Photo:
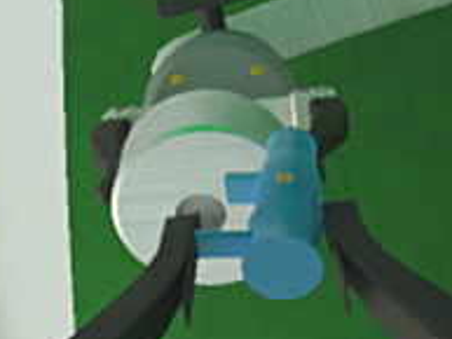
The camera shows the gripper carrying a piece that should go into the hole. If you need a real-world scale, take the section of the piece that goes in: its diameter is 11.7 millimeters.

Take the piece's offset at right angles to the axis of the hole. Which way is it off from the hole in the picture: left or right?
Right

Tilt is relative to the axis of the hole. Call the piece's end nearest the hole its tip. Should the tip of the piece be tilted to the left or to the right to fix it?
The tip should be tilted to the left.

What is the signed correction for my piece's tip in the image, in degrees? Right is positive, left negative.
-7°

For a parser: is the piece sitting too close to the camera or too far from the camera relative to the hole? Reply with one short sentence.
It is too close to the camera.
